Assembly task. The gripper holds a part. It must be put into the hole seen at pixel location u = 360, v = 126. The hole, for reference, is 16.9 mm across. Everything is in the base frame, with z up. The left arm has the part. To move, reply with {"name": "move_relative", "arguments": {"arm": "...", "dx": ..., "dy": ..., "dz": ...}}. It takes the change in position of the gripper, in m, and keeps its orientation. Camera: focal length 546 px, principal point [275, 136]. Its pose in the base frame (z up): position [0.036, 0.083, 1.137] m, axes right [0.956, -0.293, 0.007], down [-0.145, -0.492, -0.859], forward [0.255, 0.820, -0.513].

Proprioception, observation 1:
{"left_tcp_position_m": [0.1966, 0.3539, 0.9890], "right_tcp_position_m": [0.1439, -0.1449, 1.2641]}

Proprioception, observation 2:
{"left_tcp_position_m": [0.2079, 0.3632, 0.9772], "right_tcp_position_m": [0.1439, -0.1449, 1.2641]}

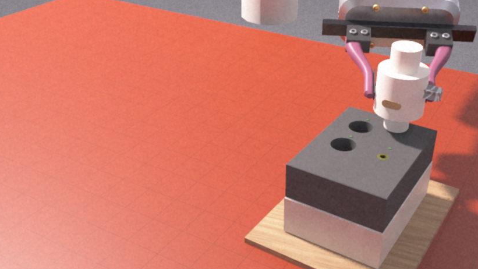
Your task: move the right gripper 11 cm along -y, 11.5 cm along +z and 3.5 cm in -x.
{"name": "move_relative", "arguments": {"arm": "right", "dx": -0.0350, "dy": -0.1100, "dz": 0.1150}}
